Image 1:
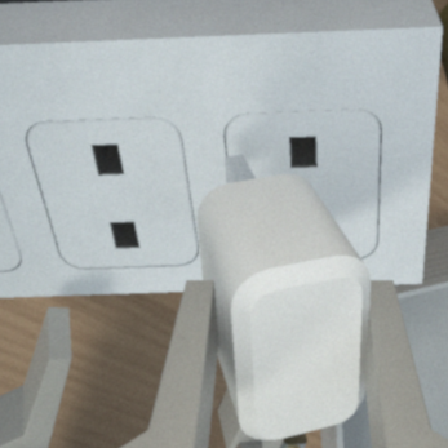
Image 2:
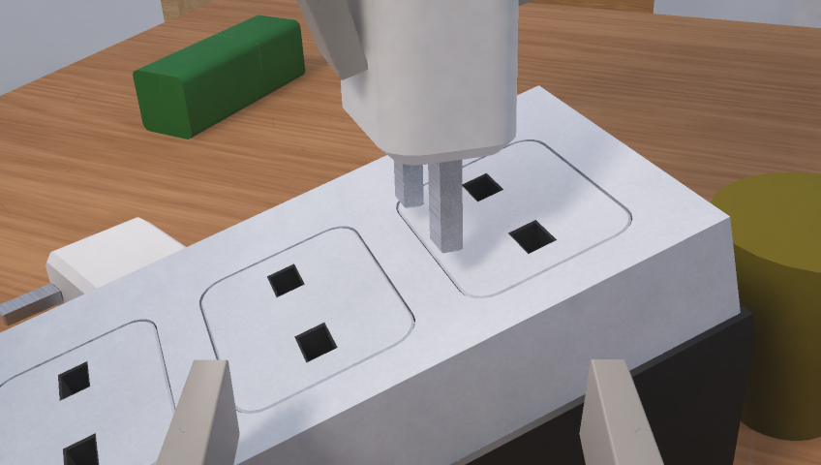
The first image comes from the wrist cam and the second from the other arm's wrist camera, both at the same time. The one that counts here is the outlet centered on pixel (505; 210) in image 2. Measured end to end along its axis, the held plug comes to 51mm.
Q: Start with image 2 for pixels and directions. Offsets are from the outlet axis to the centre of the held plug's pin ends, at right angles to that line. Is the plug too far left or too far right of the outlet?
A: left
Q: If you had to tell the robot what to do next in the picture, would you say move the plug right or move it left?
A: I'd say move it right.
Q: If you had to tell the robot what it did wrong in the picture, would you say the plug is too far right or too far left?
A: I'd say it's too far left.
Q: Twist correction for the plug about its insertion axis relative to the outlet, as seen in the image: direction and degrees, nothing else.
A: counterclockwise 3°
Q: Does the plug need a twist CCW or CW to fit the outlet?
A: It needs a 3° twist CCW.
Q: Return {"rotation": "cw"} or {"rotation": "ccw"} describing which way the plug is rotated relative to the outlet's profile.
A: {"rotation": "cw"}
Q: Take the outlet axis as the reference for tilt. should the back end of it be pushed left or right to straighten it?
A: left
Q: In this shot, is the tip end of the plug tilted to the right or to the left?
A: It's tilted to the left.
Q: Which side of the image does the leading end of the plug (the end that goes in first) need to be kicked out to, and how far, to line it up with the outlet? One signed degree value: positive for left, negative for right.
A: -15°
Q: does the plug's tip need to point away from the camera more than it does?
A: yes
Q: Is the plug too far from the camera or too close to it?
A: Too close to the camera, by 4.3 mm.
